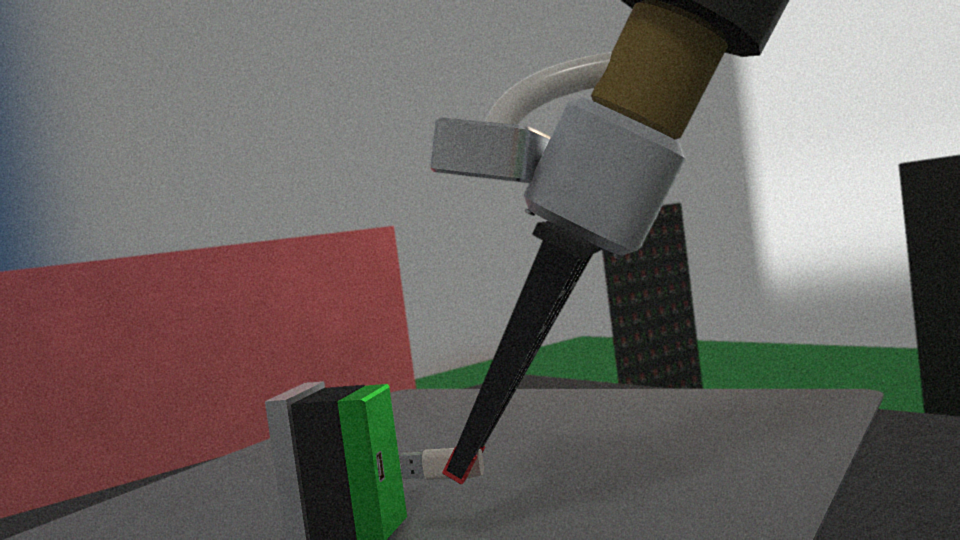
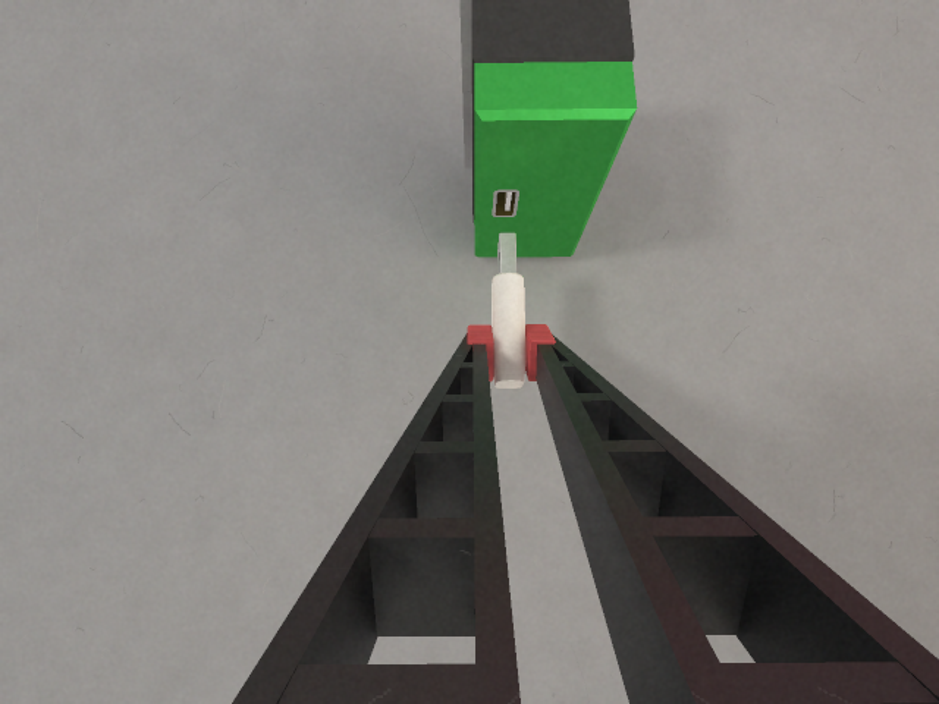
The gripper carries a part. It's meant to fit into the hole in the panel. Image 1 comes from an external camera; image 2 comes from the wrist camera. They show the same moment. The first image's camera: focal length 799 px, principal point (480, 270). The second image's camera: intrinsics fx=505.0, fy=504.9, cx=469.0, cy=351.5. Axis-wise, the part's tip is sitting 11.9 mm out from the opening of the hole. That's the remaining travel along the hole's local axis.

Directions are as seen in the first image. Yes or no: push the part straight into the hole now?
Yes. It's lined up and straight, so slide it straight in.
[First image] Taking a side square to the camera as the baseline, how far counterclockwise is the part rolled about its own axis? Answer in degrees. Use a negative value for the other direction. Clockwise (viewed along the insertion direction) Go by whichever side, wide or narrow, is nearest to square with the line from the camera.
17
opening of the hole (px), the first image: (380, 466)
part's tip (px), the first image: (402, 465)
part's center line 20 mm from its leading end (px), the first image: (440, 464)
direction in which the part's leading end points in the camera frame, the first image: [-0.96, 0.11, 0.27]
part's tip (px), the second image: (506, 242)
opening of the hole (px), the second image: (505, 204)
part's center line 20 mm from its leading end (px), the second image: (507, 310)
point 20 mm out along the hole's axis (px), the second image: (507, 268)
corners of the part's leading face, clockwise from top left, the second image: (499, 232), (516, 232), (512, 251), (497, 251)
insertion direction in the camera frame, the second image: [-0.01, -0.97, 0.25]
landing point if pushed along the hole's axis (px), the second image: (505, 204)
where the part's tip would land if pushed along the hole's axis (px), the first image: (380, 467)
